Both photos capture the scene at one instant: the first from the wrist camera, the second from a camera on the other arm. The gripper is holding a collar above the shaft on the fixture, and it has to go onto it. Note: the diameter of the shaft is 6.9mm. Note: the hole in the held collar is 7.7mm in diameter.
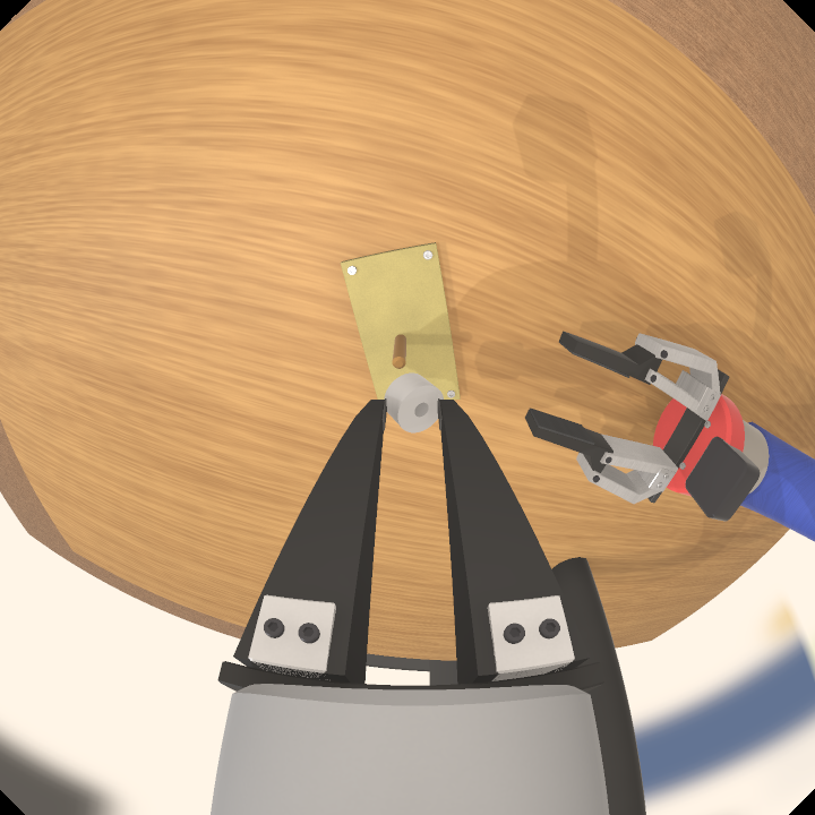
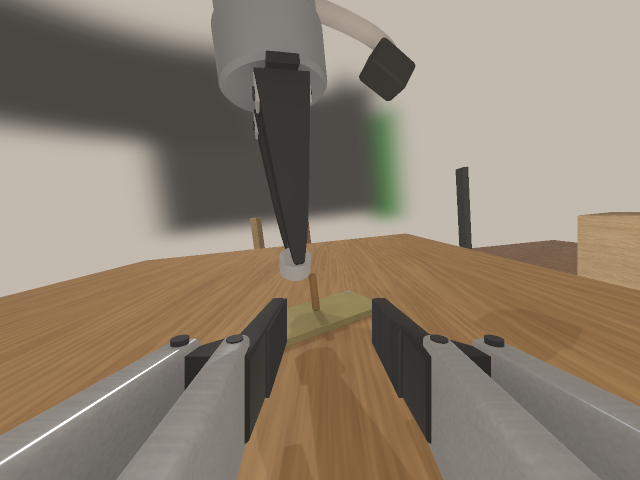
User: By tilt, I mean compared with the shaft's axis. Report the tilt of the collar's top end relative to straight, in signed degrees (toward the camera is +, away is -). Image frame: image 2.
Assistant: +29°
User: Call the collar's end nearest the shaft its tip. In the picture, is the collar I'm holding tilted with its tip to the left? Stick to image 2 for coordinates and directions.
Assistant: Yes
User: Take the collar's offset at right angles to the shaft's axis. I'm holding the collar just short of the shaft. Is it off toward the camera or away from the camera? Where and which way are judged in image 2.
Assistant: It's off toward the camera.
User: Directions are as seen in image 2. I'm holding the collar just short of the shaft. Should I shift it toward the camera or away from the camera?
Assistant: I should shift it away from the camera.
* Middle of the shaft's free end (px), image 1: (398, 364)
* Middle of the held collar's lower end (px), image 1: (406, 395)
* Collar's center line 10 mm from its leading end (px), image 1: (416, 405)
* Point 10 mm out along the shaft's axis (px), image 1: (398, 373)
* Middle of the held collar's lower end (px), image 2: (295, 270)
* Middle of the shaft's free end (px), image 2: (312, 273)
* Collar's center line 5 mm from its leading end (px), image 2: (295, 265)
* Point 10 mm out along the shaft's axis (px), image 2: (310, 262)
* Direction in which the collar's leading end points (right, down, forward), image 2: [-0.06, 0.83, 0.55]
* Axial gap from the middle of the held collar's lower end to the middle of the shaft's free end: 6.2 mm
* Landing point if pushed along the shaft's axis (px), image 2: (296, 277)
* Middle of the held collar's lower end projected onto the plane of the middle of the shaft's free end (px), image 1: (406, 389)
